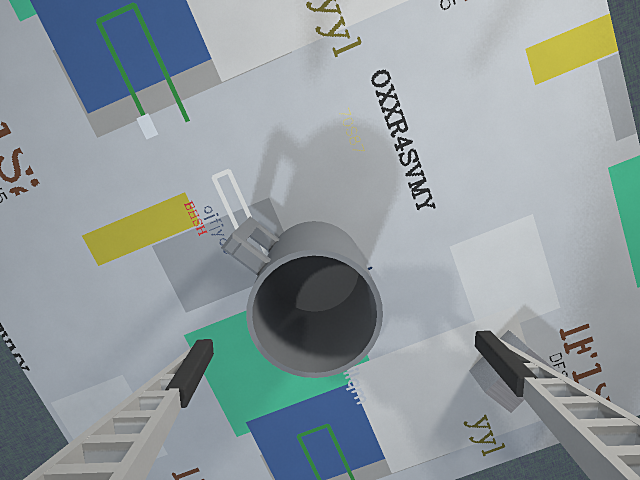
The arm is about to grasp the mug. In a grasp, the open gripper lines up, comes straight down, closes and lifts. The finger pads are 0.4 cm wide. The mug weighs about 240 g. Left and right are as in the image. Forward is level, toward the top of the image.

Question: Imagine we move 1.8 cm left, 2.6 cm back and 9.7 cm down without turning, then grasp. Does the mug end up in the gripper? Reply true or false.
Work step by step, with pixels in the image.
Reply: Open fingertips: (225, 313) and (385, 308)
Their height above the table: 7.4 cm
Way in: clear.
The fingers overlap it by 2.6 cm from their tips.
Width at the pads: 7.7 cm
Once gripped, the pads press on it about 10° from head-on.
Weight: about 240 g
Center of mass: (308, 280), 1.3 cm horizontally from the middle of where it's gripped
The pads can hold that.
Answer: true
